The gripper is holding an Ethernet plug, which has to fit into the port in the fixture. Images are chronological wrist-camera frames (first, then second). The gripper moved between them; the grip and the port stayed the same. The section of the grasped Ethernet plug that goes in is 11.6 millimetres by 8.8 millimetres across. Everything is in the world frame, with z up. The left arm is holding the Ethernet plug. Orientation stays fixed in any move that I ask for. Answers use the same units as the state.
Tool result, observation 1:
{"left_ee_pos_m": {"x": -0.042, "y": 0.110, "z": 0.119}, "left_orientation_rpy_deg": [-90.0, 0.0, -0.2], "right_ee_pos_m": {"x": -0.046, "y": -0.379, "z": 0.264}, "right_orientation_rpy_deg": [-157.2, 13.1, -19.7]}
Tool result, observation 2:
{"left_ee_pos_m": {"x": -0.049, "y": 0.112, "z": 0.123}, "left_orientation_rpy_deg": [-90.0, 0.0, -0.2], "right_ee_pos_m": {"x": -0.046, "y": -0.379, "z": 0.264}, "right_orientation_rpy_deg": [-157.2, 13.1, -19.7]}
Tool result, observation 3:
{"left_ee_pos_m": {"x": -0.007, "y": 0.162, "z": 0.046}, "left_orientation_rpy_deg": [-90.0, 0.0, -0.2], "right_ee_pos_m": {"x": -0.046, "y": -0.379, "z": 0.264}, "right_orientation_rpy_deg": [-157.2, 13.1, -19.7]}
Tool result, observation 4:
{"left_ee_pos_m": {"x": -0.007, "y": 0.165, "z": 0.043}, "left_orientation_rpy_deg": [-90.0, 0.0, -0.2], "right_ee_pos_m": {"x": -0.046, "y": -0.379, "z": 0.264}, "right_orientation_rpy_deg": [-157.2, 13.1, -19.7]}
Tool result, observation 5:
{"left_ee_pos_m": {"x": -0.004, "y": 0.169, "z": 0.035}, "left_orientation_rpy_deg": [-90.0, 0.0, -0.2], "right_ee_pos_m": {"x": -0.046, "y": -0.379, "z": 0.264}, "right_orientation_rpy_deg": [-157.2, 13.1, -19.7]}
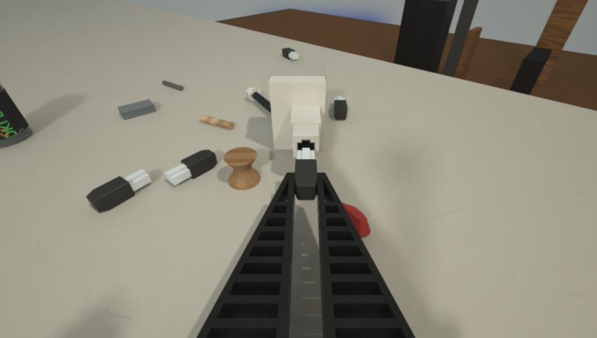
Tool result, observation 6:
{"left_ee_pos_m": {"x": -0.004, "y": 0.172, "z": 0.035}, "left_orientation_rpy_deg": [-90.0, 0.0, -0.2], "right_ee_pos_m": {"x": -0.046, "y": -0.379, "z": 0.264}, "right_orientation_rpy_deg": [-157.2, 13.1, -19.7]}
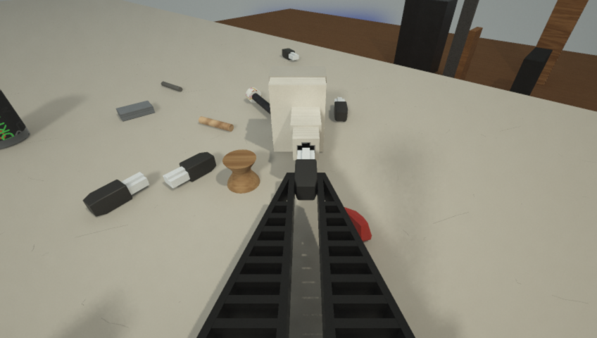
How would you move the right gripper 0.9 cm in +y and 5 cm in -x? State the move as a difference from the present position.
{"x": -0.050, "y": 0.009, "z": 0.000}

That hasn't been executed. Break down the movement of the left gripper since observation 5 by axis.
{"x": 0.000, "y": 0.003, "z": 0.000}
